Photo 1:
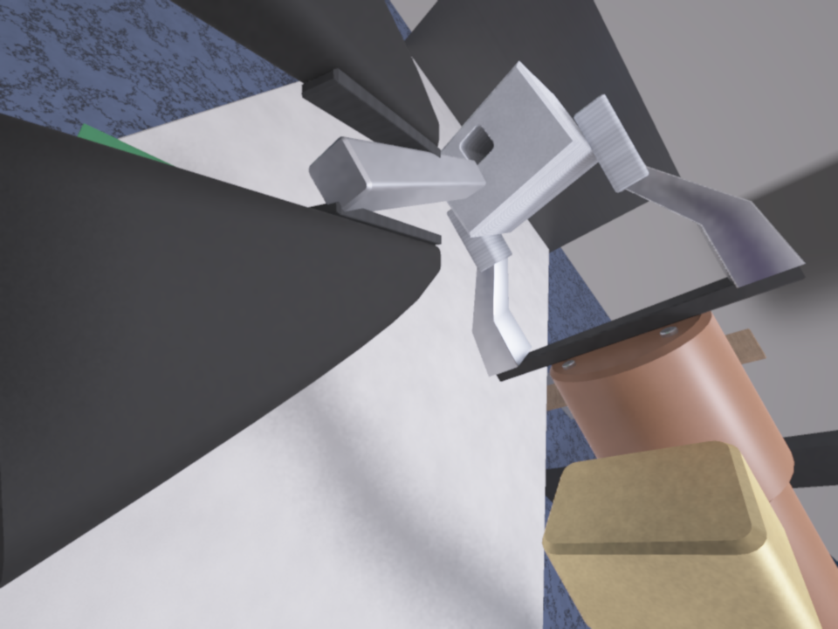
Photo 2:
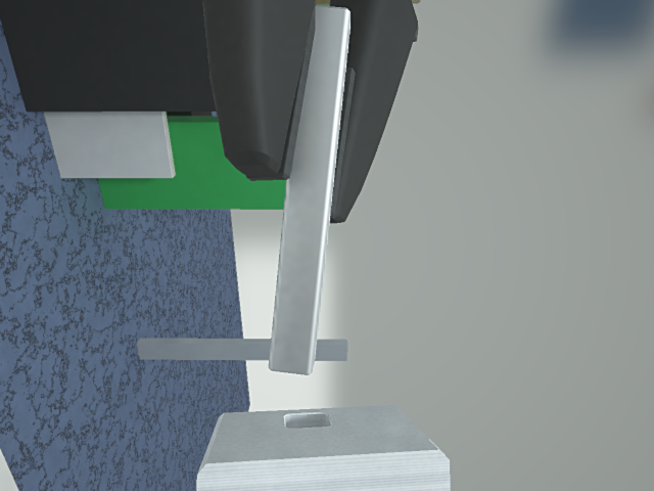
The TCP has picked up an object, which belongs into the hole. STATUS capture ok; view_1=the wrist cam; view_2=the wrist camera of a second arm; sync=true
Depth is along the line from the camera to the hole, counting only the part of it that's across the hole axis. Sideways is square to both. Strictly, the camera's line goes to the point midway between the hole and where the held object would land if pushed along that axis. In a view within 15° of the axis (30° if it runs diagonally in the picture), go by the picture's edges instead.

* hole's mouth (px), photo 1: (476, 145)
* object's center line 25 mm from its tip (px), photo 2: (305, 239)
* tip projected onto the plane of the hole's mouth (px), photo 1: (487, 183)
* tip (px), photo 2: (292, 366)
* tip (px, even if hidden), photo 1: (468, 179)
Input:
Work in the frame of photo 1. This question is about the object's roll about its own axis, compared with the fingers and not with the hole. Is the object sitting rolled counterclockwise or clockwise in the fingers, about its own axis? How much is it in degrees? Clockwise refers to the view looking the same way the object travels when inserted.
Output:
24° counterclockwise
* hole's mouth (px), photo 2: (307, 419)
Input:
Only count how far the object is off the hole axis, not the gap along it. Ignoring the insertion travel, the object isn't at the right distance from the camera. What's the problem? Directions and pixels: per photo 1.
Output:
It's too close to the camera.
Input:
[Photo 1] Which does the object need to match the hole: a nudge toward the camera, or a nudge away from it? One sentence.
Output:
It needs a nudge away from the camera.
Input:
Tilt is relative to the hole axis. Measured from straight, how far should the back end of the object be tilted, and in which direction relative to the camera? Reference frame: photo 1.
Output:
11°, away from the camera
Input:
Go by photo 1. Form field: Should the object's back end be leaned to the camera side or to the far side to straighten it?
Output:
The back end should be leaned 11° to the far side.
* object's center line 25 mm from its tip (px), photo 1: (439, 179)
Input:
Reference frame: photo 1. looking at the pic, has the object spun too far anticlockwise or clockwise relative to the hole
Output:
clockwise
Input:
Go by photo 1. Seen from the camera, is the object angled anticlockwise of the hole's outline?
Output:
No
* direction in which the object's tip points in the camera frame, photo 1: [0.40, -0.32, 0.86]
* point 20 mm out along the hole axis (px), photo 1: (445, 135)
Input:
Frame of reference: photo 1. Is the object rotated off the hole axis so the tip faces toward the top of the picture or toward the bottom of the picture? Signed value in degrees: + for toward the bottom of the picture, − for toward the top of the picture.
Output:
-1
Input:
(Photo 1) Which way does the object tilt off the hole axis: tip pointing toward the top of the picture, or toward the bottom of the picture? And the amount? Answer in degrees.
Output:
1° up
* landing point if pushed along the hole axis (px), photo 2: (292, 440)
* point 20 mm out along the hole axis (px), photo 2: (306, 328)
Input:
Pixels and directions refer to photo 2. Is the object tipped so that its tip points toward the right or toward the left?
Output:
Its tip points toward the left.
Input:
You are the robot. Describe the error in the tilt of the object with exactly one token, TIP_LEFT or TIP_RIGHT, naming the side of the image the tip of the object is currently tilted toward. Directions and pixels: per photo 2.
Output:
TIP_LEFT
